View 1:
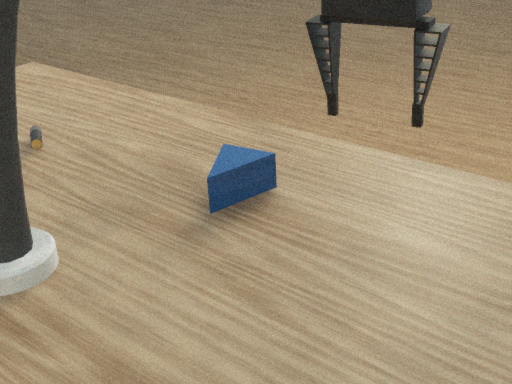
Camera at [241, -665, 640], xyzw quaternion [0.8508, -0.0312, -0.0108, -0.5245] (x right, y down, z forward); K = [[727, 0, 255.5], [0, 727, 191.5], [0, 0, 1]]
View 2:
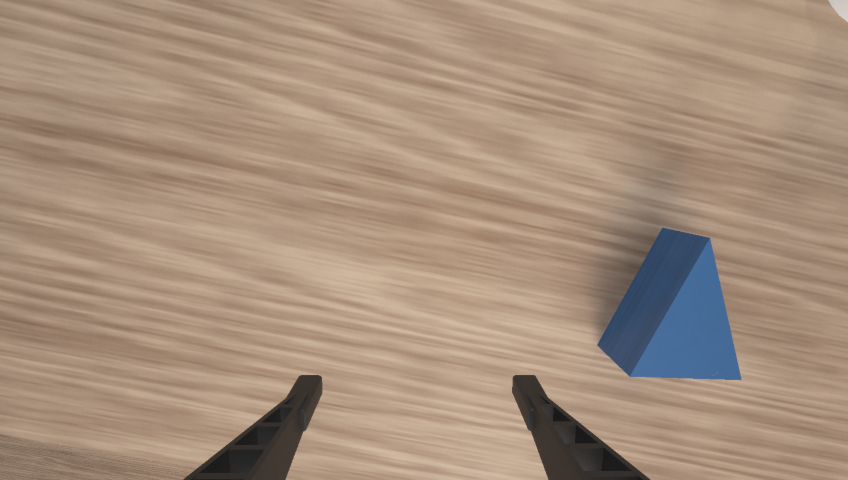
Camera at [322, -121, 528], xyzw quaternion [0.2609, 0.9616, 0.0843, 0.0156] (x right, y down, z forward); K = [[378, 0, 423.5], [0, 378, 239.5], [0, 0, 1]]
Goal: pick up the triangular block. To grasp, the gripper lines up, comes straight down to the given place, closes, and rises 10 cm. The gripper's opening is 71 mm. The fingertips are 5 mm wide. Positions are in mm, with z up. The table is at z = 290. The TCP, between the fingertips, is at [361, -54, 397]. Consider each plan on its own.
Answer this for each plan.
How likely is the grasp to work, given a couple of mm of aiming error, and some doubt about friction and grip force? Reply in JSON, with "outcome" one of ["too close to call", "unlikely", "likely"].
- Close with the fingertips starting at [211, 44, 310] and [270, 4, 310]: {"outcome": "likely"}
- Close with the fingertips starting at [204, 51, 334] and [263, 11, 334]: {"outcome": "unlikely"}
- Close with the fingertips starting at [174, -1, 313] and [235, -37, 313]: {"outcome": "unlikely"}
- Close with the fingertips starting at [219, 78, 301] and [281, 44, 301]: {"outcome": "unlikely"}
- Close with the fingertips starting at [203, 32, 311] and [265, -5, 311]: {"outcome": "likely"}
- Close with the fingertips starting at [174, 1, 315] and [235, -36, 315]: {"outcome": "too close to call"}
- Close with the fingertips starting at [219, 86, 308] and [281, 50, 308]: {"outcome": "unlikely"}
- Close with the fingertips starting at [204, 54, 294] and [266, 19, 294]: {"outcome": "likely"}
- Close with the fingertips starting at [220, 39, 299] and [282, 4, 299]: {"outcome": "unlikely"}
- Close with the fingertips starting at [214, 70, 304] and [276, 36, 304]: {"outcome": "likely"}
